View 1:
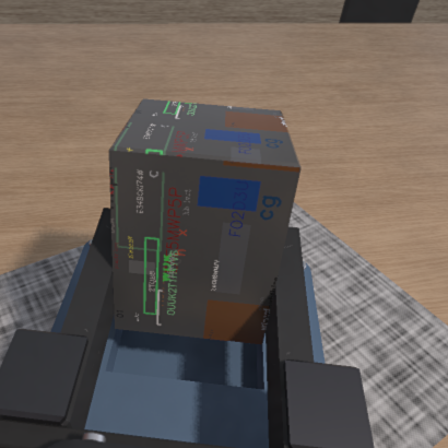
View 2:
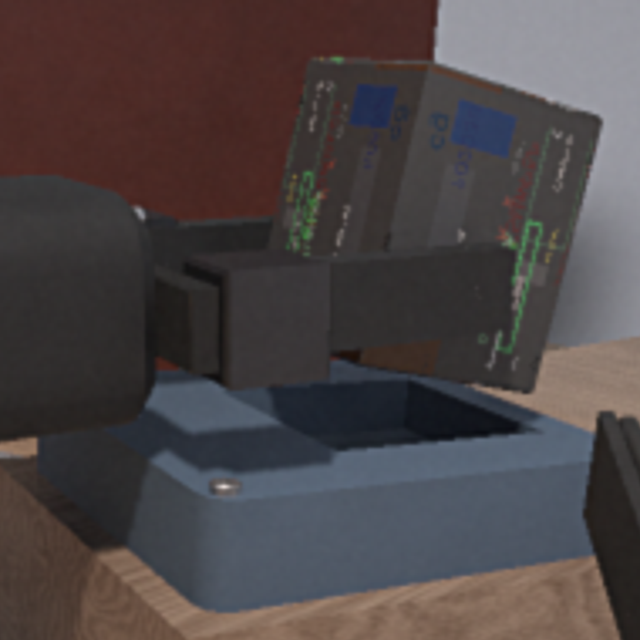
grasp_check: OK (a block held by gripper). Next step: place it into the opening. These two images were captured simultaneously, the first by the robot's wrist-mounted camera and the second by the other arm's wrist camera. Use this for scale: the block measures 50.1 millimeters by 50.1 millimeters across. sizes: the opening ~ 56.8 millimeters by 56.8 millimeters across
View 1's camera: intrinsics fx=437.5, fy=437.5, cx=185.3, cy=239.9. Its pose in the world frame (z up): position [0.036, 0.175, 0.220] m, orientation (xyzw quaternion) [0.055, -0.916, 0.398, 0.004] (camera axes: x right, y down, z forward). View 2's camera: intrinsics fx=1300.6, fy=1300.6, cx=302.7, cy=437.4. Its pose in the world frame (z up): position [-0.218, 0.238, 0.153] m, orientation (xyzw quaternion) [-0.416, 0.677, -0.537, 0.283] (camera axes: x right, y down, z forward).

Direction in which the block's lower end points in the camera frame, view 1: [-0.06, 0.84, 0.54]

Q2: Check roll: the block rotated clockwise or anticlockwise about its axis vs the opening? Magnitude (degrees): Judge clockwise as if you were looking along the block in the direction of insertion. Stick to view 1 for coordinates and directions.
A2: 0.0 deg

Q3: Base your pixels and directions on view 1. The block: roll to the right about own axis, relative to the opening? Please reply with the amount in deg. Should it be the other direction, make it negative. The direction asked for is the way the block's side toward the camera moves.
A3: 0.0
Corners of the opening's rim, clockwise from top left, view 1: (134, 258), (260, 272), (264, 389), (105, 371)
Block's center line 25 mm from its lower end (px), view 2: (412, 257)

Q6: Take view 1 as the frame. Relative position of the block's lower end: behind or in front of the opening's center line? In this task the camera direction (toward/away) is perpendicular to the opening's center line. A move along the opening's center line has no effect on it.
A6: Behind

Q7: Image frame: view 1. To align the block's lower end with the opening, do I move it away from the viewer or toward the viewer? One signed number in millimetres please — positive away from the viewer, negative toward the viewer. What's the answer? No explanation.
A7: -2.1
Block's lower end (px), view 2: (388, 359)
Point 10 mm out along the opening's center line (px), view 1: (192, 300)
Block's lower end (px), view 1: (193, 291)
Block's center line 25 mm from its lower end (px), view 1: (198, 236)
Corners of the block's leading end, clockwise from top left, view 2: (254, 326), (411, 353), (528, 394), (359, 366)

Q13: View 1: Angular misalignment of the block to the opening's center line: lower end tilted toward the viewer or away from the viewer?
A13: Toward

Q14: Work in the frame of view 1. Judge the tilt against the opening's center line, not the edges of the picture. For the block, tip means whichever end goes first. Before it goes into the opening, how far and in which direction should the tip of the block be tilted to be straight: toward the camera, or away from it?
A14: 10.7° away from the camera
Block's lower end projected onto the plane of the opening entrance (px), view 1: (191, 311)
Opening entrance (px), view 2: (377, 410)
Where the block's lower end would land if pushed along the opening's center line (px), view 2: (384, 409)
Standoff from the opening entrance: 12.6 mm
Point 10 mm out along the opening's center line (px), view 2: (380, 370)
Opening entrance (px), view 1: (191, 316)

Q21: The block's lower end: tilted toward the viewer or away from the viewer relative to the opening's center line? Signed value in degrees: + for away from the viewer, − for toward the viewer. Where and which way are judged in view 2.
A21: -6.3
